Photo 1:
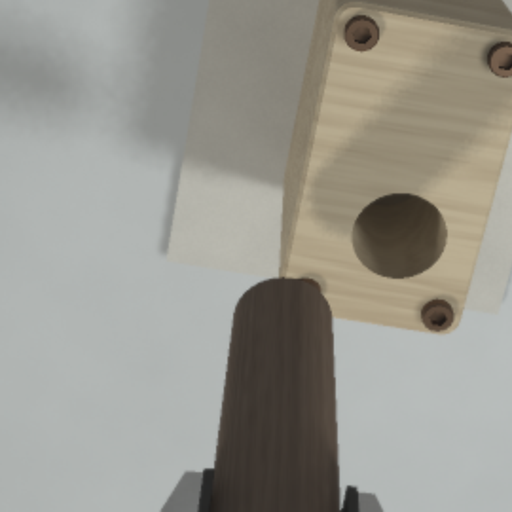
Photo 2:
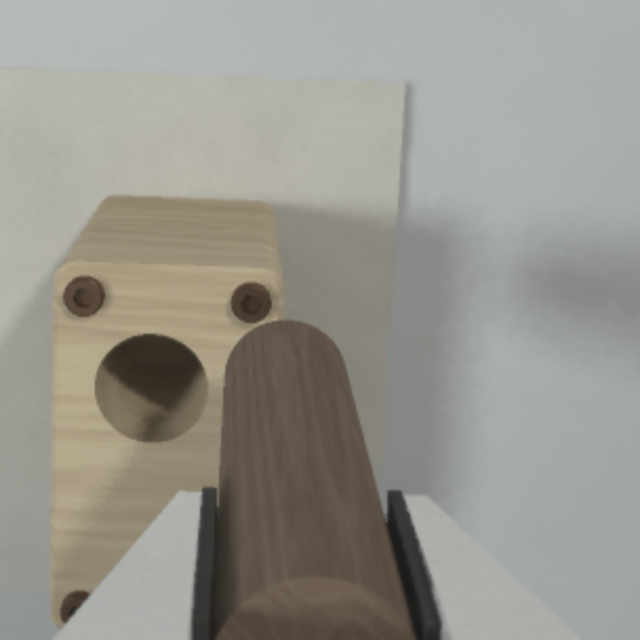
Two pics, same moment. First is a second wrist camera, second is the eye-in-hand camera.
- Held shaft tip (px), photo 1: [282, 321]
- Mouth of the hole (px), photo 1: [399, 236]
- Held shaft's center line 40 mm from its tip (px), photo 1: [276, 477]
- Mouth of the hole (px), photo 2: [151, 388]
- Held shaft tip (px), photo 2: [285, 379]
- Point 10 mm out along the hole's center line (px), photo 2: [146, 411]
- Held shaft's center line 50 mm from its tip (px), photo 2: [302, 552]
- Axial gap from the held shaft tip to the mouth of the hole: 20 mm
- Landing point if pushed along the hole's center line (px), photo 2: [281, 334]
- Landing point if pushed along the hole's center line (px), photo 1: [285, 264]
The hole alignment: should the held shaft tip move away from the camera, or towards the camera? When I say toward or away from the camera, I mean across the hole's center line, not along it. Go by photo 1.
Towards
